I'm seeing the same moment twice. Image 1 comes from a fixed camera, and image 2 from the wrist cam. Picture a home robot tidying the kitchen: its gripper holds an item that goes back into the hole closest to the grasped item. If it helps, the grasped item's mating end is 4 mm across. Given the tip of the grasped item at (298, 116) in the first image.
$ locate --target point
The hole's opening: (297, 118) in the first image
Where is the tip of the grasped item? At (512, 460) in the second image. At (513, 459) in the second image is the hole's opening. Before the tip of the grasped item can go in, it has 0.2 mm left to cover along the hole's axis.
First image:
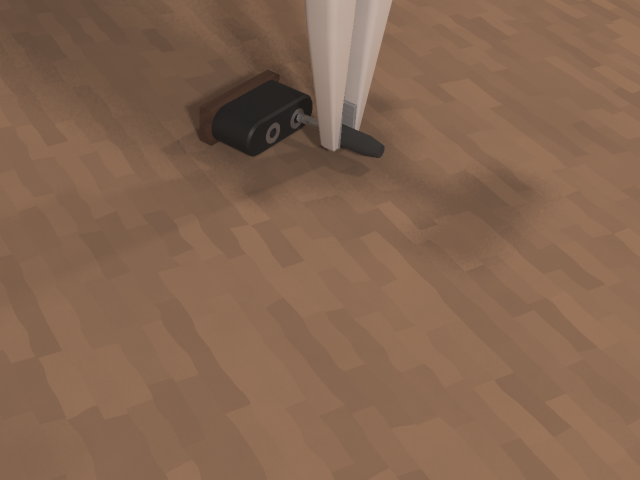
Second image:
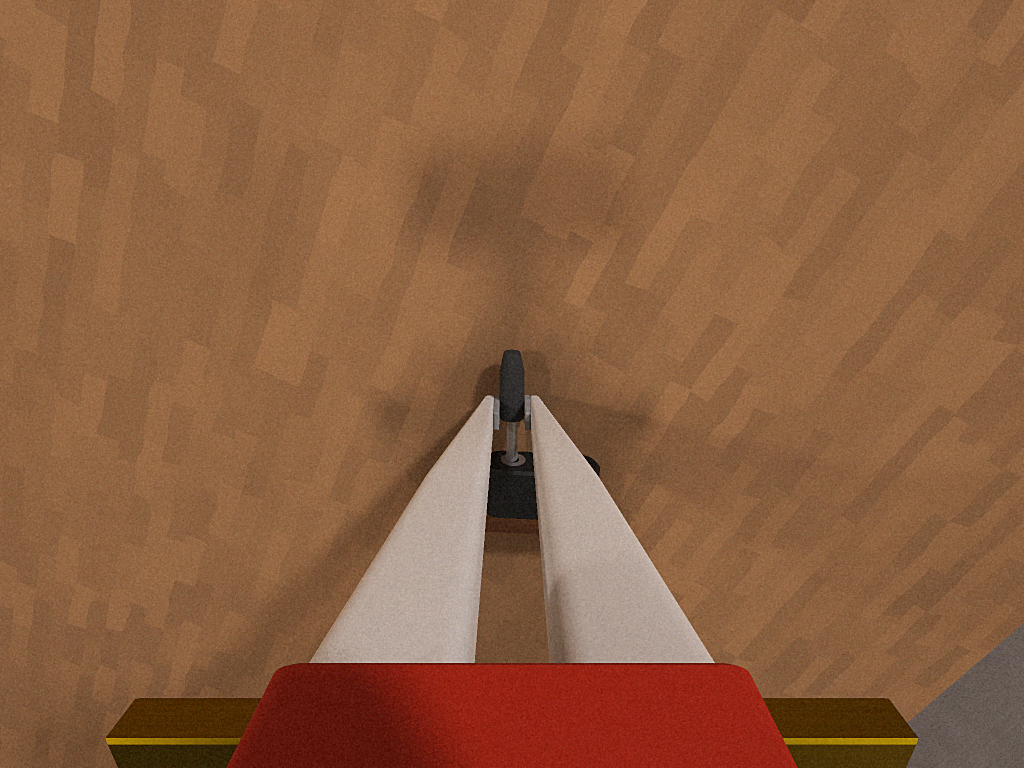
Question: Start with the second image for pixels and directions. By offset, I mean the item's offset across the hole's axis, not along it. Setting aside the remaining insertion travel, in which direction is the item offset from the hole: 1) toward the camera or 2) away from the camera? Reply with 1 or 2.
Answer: 1
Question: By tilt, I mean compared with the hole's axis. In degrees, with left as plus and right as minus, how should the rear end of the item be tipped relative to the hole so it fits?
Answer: -2°
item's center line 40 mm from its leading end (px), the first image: (374, 149)
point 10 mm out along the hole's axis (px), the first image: (315, 126)
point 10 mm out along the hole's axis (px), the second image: (514, 436)
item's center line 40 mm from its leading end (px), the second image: (512, 360)
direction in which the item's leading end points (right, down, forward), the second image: [0.00, 0.93, 0.36]
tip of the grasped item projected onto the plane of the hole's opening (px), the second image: (511, 460)
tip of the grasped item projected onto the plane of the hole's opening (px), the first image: (297, 116)
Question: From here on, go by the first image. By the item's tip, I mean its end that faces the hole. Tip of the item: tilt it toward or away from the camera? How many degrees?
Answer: Away, 2°
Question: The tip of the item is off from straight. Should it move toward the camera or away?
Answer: away
